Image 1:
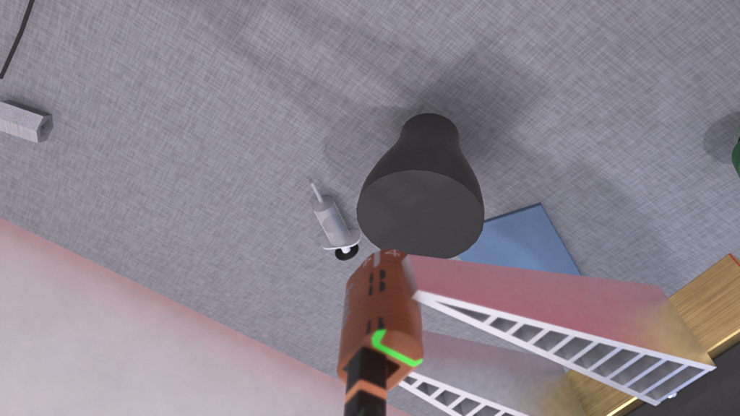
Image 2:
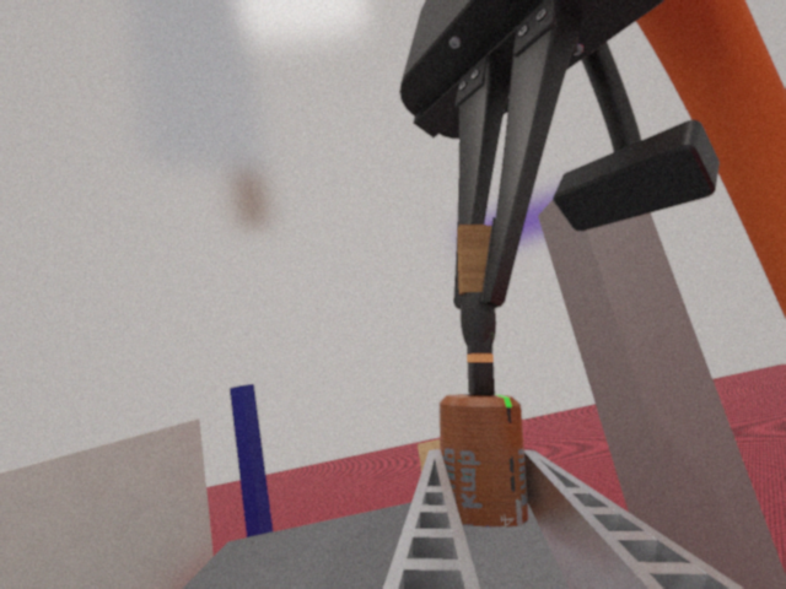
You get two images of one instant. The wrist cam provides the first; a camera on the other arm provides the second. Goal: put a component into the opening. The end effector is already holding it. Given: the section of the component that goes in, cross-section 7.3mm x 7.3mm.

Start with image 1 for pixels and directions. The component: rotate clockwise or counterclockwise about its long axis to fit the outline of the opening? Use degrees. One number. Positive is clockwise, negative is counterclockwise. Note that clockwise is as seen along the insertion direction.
+3.6
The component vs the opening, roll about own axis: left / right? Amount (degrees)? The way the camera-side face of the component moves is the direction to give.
Left, 3.6°
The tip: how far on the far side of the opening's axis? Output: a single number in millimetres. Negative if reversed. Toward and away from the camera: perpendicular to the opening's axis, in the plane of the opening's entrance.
-3.3
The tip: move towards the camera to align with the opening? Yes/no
No
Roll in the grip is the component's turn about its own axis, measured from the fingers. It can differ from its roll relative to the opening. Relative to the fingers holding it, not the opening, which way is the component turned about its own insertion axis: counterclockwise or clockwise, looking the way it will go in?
Clockwise
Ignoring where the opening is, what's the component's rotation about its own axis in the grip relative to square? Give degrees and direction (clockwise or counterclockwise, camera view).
31.1° clockwise
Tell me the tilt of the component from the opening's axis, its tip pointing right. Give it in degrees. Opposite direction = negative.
0.0
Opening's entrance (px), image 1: (379,368)
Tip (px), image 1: (367,358)
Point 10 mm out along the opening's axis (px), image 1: (378,402)
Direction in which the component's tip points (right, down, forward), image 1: [0.04, -0.55, 0.83]
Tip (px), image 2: (481,394)
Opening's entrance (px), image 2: (480,395)
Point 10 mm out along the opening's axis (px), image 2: (479,363)
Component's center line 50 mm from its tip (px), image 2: (475,247)
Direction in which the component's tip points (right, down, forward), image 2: [0.00, 0.98, -0.19]
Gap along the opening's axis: 0.2 mm
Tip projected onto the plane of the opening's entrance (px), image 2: (481,394)
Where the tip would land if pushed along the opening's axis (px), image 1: (367,358)
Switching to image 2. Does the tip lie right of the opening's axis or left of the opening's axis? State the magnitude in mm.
Right, 0.2 mm
